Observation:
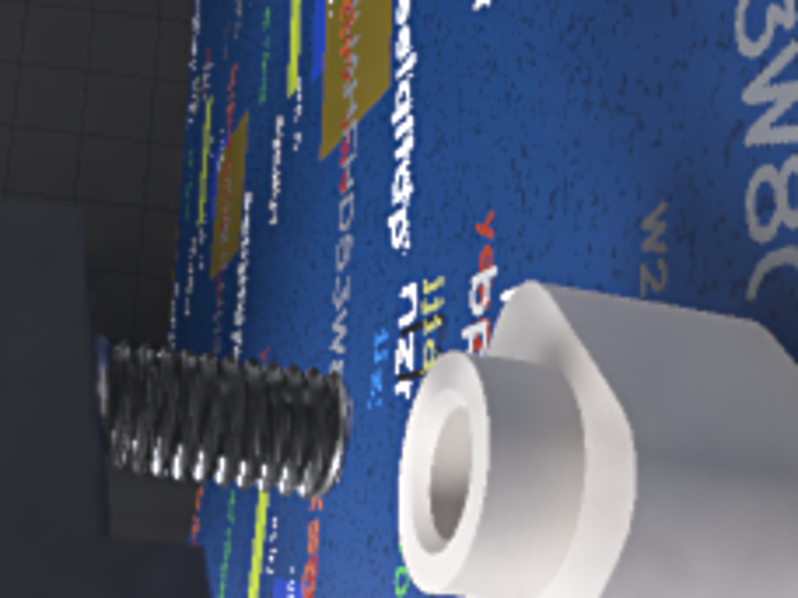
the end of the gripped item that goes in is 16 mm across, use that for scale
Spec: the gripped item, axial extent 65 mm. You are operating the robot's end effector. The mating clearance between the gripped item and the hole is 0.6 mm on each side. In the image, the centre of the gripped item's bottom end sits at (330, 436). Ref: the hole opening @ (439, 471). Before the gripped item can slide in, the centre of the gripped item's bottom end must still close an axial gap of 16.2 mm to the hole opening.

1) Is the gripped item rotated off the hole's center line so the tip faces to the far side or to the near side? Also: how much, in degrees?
1.5 deg to the far side
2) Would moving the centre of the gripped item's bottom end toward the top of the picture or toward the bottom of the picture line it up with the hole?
Down
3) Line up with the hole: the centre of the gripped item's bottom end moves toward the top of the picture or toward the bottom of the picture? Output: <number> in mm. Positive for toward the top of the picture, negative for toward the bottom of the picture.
-3
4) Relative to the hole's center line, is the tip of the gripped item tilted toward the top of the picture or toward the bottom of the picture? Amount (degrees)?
2.1 deg down
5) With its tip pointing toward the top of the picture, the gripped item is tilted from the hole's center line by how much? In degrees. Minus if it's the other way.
-2.1
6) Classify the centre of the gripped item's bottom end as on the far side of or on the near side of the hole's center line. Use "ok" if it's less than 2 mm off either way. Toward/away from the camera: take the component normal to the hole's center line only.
Near side
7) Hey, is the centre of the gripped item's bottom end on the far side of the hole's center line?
No
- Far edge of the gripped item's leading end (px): (314, 435)
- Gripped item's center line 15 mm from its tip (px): (211, 418)
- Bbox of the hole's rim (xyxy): [415, 404, 465, 539]
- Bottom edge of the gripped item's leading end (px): (322, 496)
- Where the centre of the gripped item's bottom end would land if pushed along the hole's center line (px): (453, 451)
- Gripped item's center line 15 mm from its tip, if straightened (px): (210, 423)
